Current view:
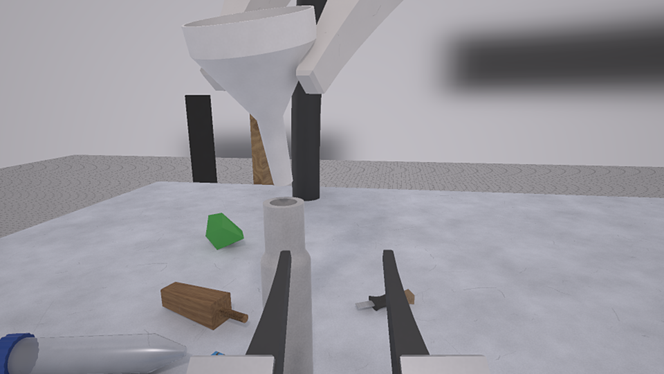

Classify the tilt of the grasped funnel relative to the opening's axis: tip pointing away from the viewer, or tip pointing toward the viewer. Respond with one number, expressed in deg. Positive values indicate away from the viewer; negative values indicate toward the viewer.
15.0

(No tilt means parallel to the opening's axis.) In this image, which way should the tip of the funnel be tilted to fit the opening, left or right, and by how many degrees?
Left, 8.4 degrees

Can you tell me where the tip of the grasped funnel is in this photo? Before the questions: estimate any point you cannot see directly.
(283, 181)

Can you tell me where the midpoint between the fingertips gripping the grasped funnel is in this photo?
(257, 83)

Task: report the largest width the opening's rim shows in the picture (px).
28

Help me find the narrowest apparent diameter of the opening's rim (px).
7

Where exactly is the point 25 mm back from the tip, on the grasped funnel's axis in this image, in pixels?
(272, 128)

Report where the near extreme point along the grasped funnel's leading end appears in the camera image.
(283, 186)

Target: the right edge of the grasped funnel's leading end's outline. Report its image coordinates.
(292, 180)

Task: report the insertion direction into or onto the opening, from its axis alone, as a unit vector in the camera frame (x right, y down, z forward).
[0.01, 0.97, 0.23]

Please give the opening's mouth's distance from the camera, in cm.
17.0 cm

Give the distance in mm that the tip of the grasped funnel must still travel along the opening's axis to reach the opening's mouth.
9.1 mm

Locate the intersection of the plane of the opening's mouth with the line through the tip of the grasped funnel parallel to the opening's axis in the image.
(283, 201)

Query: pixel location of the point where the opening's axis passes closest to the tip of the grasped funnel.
(282, 182)
